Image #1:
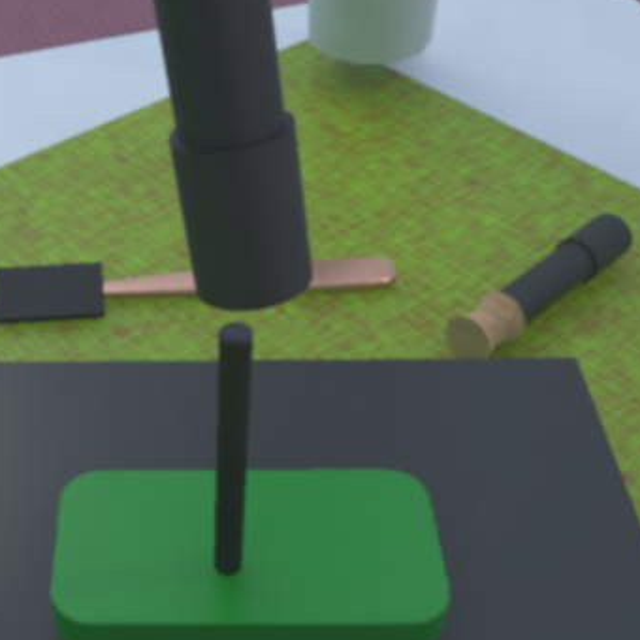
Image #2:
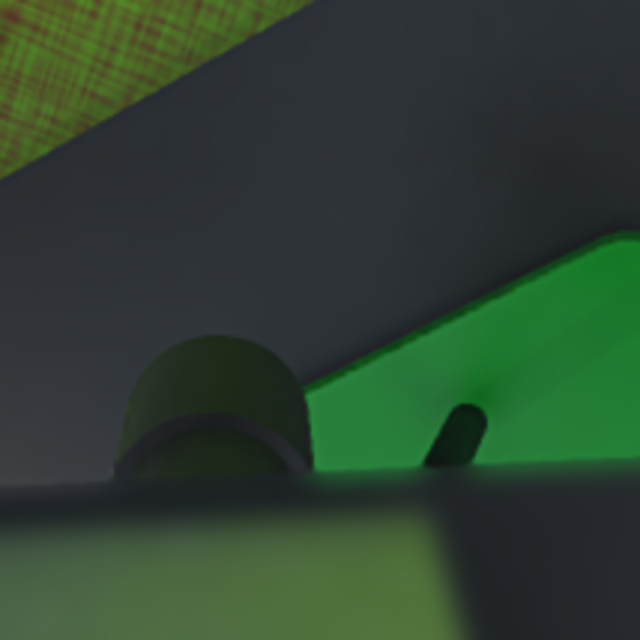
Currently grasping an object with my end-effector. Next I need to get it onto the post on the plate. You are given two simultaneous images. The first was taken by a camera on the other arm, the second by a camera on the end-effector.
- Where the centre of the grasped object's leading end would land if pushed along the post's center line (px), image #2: [288, 360]
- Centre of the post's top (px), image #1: [236, 330]
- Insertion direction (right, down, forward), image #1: [0.02, 0.72, 0.69]
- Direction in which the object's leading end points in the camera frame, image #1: [0.18, 0.83, 0.53]
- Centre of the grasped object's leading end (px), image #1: [254, 283]
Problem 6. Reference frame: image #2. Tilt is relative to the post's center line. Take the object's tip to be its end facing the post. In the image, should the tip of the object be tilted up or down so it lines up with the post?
down
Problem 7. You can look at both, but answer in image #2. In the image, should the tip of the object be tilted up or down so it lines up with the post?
down
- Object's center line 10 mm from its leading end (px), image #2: [216, 457]
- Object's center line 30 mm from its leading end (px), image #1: [224, 83]
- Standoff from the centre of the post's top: 31.2 mm
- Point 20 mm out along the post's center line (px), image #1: [239, 241]
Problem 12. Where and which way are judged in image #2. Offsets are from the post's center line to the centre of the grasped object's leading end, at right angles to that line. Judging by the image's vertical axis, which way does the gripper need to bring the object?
Down
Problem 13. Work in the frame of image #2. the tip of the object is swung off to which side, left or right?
left
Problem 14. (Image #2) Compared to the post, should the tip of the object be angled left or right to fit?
Right.
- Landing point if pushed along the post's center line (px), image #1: [246, 432]
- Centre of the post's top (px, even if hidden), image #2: [401, 557]
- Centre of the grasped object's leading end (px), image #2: [218, 421]
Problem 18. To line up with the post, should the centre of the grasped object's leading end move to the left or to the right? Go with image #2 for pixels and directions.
Right
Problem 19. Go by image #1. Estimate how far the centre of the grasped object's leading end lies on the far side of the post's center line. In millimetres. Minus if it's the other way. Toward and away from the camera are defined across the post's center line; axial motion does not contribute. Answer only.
-26.2
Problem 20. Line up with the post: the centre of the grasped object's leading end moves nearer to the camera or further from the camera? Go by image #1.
Further
